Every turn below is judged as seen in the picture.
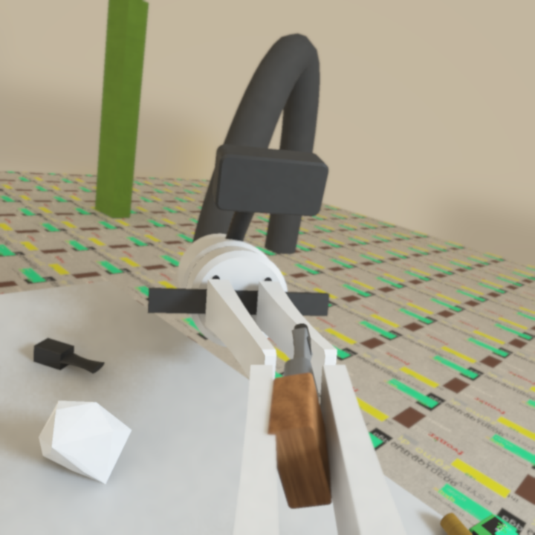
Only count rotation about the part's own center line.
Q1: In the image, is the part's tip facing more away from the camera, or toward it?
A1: away

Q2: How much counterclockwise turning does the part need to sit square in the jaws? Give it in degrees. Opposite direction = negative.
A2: -14

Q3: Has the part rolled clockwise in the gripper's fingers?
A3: no
